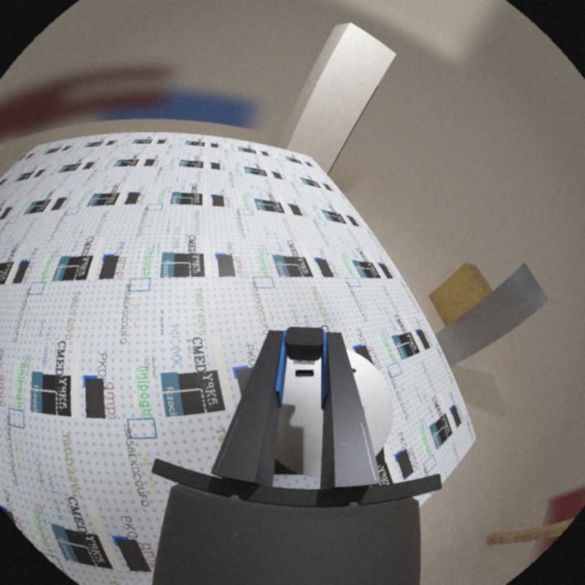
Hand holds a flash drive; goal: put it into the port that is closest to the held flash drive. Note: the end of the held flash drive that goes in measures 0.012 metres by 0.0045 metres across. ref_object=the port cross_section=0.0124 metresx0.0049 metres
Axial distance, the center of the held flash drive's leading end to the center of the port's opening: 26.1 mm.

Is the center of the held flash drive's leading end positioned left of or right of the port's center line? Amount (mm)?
left, 1.7 mm
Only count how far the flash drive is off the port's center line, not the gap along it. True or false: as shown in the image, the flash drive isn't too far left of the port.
False
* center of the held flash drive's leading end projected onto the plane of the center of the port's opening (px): [301, 374]
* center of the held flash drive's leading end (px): [304, 361]
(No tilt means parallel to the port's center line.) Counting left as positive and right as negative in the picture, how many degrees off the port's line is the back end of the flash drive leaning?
3°
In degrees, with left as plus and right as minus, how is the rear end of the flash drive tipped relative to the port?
+3°
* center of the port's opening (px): [304, 373]
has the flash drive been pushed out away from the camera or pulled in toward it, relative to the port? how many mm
pulled in toward the camera, 1.4 mm
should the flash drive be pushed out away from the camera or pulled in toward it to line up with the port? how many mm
pushed out away from the camera, 1.4 mm
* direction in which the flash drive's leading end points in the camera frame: [0.04, 0.62, 0.79]
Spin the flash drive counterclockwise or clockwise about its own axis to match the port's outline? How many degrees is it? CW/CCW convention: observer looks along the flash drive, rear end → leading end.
counterclockwise, 5°
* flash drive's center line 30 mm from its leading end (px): [304, 337]
